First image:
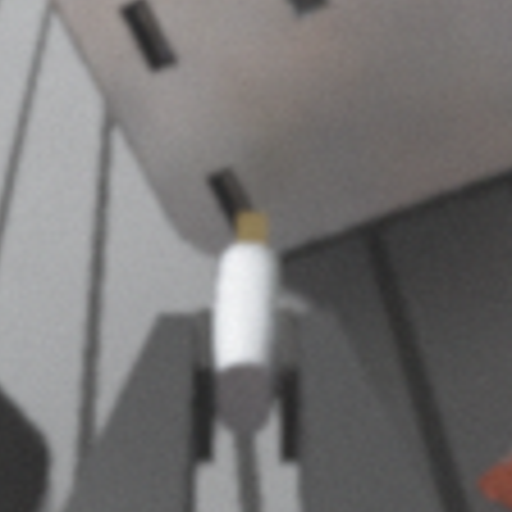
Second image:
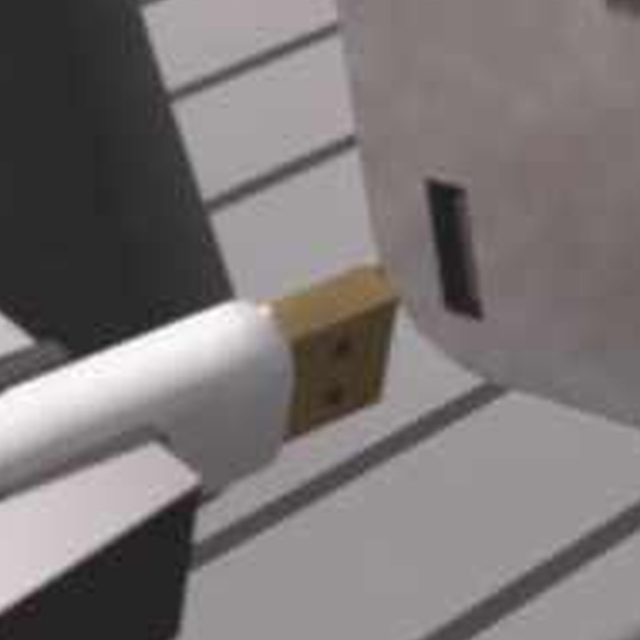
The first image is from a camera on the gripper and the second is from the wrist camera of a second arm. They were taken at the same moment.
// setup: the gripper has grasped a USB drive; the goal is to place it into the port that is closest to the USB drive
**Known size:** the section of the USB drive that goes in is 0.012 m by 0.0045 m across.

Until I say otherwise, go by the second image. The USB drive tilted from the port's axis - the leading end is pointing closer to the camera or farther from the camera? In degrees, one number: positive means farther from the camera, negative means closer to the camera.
-2
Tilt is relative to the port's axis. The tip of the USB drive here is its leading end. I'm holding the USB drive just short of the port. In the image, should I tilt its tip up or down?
Up
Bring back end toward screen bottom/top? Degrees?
Toward screen bottom, 2°
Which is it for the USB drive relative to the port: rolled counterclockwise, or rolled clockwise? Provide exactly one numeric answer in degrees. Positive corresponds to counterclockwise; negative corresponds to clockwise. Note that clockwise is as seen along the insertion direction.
-23
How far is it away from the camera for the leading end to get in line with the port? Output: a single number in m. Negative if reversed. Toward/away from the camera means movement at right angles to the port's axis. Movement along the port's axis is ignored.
0.001
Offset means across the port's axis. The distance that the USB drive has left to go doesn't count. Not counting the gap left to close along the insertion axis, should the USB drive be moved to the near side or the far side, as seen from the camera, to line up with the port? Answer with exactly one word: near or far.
far
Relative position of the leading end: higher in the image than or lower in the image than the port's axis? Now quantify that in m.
Lower, 0.003 m
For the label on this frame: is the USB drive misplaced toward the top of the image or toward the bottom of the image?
Bottom
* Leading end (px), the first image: [253, 245]
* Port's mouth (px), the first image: [232, 201]
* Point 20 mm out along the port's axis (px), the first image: [232, 266]
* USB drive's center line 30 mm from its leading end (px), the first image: [246, 359]
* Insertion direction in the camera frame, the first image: [0.05, -0.57, 0.82]
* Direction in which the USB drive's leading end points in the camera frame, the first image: [0.10, -0.57, 0.82]
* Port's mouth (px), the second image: [454, 250]
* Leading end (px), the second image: [374, 332]
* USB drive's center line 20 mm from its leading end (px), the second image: [173, 418]
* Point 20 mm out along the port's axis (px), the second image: [271, 334]
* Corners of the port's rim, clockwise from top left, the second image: [423, 176], [465, 187], [484, 322], [443, 310]
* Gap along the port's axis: 0.012 m
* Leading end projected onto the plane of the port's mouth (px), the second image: [478, 283]
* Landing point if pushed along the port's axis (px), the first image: [252, 209]
